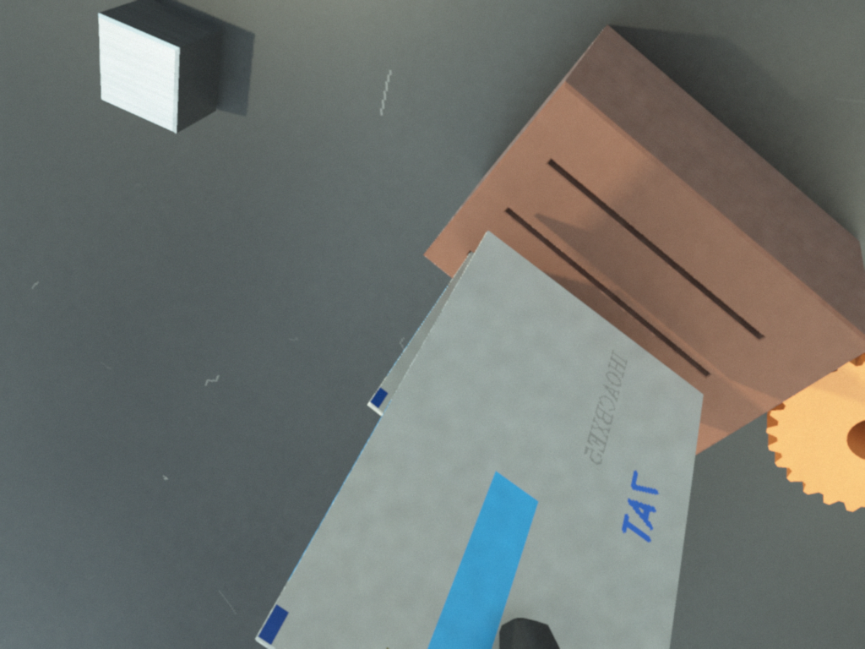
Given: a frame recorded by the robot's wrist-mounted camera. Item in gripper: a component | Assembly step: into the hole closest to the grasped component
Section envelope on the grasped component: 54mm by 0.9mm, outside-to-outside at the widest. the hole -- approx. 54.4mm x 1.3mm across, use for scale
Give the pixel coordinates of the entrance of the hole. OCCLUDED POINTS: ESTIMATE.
[608, 294]
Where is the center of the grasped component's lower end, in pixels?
[596, 314]
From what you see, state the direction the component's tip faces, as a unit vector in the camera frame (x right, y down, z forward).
[0.35, -0.61, 0.71]
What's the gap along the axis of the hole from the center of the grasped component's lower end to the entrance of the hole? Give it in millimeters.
9.5 mm
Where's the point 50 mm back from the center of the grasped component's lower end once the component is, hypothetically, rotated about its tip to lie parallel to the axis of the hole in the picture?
[531, 499]
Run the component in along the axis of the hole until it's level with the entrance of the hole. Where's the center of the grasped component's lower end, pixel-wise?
[605, 289]
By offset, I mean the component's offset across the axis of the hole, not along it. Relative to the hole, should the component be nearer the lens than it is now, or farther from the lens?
Farther
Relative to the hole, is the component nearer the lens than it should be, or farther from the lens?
Nearer
